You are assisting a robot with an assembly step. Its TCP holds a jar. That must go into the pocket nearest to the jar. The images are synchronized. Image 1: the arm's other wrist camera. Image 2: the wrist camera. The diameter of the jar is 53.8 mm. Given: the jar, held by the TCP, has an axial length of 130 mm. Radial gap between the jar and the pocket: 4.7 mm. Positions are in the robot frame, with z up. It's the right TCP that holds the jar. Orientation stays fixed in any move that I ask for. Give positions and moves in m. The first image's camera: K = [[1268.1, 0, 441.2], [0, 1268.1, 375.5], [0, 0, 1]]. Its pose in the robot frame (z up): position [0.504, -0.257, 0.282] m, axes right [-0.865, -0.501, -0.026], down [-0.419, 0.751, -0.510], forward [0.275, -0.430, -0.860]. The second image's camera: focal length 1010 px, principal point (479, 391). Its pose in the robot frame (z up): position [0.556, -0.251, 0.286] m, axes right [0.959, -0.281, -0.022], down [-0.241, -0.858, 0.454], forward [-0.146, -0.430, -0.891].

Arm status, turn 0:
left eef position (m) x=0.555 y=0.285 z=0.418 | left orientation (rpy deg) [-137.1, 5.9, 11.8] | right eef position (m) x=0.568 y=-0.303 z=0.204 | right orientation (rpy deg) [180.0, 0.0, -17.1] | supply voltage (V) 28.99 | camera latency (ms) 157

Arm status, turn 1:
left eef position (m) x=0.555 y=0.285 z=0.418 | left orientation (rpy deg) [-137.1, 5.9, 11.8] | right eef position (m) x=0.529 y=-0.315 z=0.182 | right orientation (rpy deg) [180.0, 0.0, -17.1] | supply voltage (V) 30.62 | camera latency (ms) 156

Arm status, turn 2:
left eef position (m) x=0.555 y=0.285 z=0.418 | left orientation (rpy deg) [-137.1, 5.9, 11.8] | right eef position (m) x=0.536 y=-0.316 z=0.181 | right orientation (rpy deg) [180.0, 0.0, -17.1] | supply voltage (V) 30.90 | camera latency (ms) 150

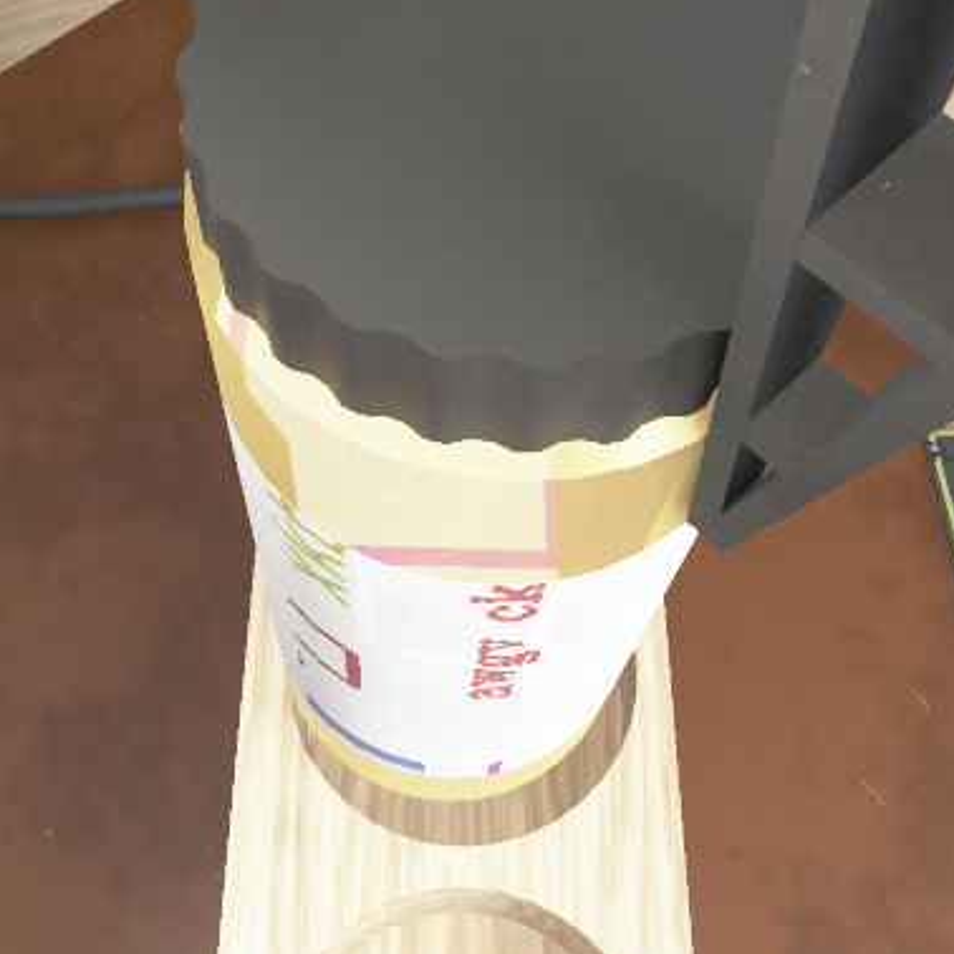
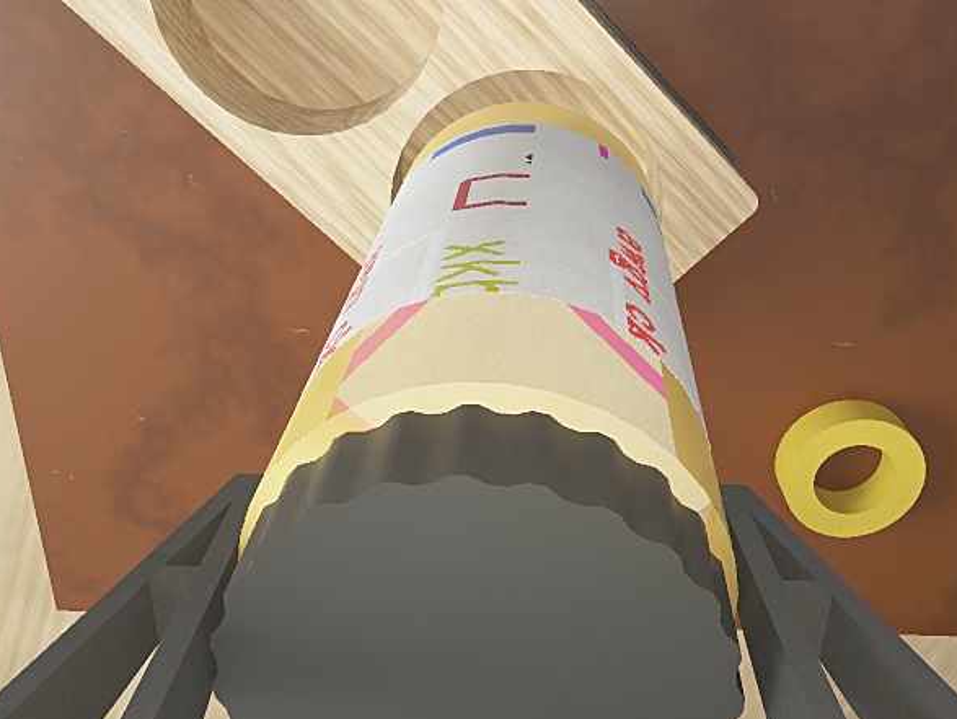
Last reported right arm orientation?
[180.0, 0.0, -17.1]
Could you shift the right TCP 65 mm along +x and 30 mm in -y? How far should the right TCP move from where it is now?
x=0.065 y=-0.030 z=0.000
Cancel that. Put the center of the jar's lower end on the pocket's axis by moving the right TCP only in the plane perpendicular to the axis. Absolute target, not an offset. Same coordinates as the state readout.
x=0.536 y=-0.320 z=0.181
